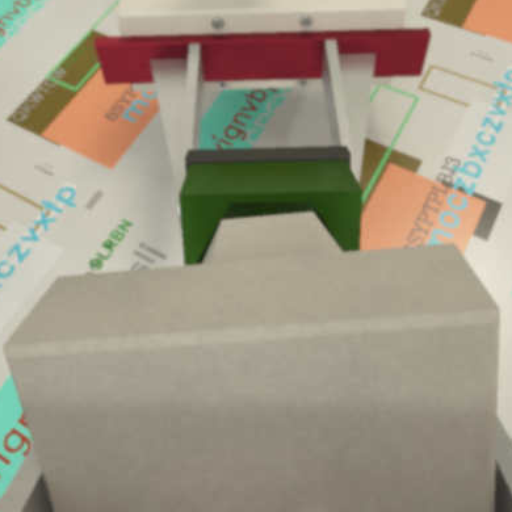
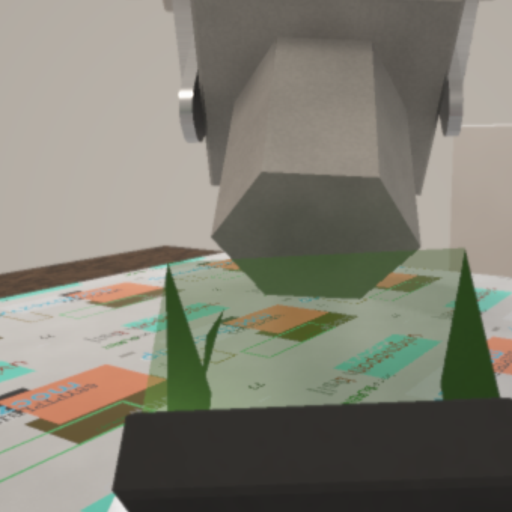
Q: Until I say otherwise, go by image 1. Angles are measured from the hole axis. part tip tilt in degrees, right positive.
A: 3

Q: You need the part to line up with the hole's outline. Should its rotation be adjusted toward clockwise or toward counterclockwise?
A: It should be adjusted toward clockwise.

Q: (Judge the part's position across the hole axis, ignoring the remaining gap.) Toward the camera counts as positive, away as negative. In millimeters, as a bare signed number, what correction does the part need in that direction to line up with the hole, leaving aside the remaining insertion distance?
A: -3.8
